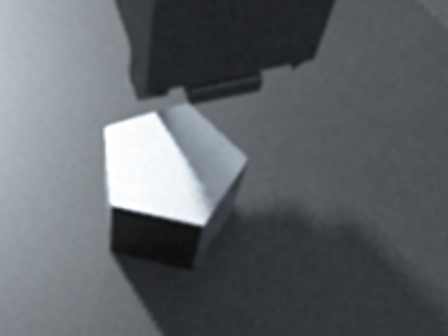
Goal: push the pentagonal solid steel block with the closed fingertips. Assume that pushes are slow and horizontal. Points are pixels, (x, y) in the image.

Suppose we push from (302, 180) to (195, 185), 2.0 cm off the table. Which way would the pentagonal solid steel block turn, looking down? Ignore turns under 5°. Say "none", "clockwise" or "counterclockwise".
none
